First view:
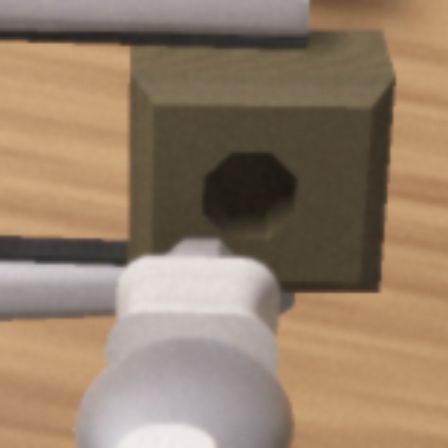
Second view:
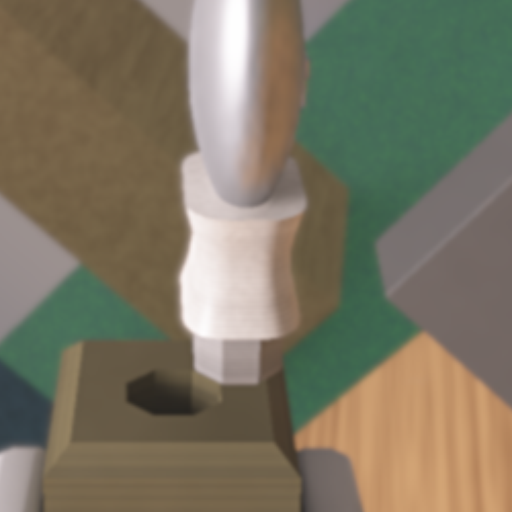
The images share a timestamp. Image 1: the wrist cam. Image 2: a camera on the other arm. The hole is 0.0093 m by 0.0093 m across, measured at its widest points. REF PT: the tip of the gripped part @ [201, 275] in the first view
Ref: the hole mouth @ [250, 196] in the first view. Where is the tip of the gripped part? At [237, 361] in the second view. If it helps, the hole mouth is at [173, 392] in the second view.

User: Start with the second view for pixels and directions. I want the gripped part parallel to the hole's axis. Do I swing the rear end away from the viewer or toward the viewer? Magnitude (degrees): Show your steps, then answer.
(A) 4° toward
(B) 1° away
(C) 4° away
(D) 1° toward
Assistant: If it were straight, the gripped part would be seen about 63° from end-on
It's seen about 59° from end-on
Its rear end leans 63 - 59 = 4° toward the viewer, so its tip points away from the viewer
Answer: C

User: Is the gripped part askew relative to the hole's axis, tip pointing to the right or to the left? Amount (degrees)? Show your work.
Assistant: Tip at [237, 361]
30 mm back along its center line: [246, 53]
If it were straight, that would be at [244, 46]
The difference has a component of 2.1 px to the right
At about 11.94 px/mm, that's 2.1 / 11.94 = 0.2 mm
Its rear end leans asin(0.2 / 30) = 0° that way
Answer: 0°

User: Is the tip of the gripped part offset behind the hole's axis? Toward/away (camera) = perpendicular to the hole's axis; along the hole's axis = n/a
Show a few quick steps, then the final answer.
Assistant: The second view: tip at [237, 361], hole at [173, 392]
The first view: tip at [201, 275], hole at [250, 196]
Let g be the gap along the axis, d the offset away from the second view's camera, and s the offset to the right in the second view
s ≈ 6.1 mm
In the second view it looks 2.8 mm out along the axis: 0.88 g + 0.48 d - 0.01 s = 2.8
In the first view it looks -5.4 mm across the axis (right is positive): 0.99 d - 0.15 s = -5.4
Solving: g = 5.7 mm, d = -4.5 mm
Answer: no
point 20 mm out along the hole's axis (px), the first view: [258, 284]
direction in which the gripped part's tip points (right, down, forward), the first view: [0.07, -0.46, 0.89]
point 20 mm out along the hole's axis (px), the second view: [173, 201]
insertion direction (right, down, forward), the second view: [0.00, 0.91, 0.41]
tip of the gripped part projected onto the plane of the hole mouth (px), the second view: [236, 415]
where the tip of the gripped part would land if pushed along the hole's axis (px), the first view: [200, 250]

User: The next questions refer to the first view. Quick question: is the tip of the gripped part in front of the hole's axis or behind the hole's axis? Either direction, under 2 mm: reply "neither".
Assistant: behind

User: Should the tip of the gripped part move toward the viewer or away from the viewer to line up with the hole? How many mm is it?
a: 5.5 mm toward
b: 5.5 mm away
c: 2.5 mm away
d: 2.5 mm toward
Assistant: a
